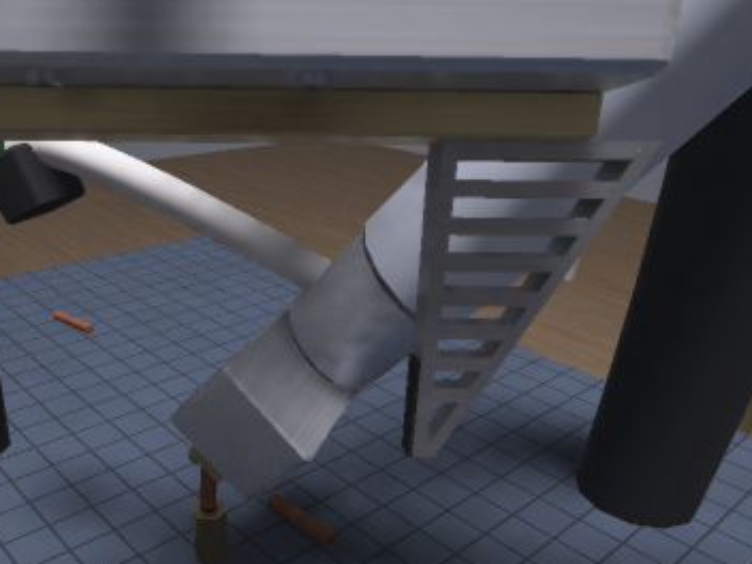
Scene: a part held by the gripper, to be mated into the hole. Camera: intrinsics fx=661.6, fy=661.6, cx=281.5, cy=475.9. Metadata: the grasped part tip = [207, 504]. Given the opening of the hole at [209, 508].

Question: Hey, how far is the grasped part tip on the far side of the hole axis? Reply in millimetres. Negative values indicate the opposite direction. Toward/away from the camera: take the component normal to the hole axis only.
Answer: 1
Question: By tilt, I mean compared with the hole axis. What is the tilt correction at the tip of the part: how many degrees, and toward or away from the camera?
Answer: 8° toward the camera
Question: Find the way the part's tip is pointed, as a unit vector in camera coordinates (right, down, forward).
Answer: [-0.11, 0.73, 0.68]
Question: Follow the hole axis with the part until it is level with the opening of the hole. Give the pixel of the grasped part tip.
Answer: [207, 507]
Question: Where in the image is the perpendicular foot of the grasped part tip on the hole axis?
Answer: [209, 505]
